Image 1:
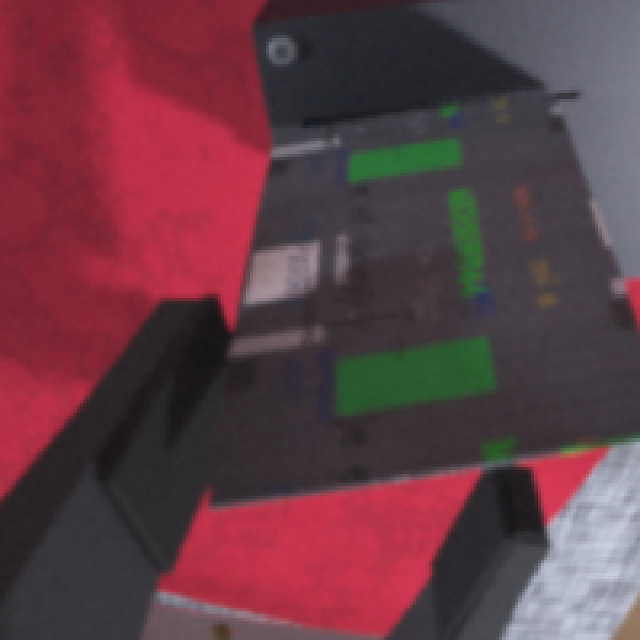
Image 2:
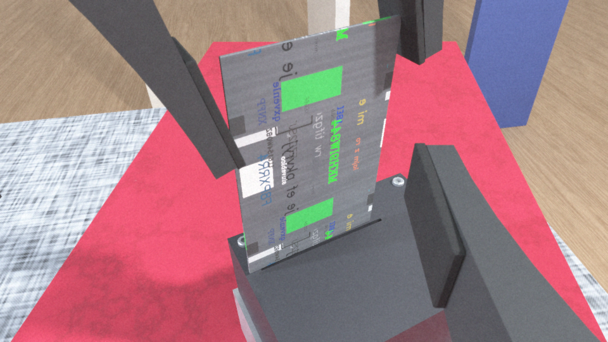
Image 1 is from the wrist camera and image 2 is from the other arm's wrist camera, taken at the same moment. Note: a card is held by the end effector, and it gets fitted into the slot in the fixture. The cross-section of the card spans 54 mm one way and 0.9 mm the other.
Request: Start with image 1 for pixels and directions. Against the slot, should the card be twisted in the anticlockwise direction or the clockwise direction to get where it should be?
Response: clockwise
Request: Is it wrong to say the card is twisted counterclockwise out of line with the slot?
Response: No
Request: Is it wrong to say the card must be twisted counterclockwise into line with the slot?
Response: Yes
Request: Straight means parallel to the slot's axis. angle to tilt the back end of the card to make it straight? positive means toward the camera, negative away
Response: +4°
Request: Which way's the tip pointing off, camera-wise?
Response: Toward the camera.
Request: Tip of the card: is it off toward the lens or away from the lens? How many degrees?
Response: Toward the lens, 4°
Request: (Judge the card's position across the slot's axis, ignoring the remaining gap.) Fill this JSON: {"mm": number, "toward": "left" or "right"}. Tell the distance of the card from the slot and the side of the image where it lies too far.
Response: {"mm": 5.0, "toward": "left"}
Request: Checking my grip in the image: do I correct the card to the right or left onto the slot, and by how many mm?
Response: Right, 5.0 mm
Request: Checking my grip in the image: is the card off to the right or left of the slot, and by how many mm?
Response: Left, 5.0 mm
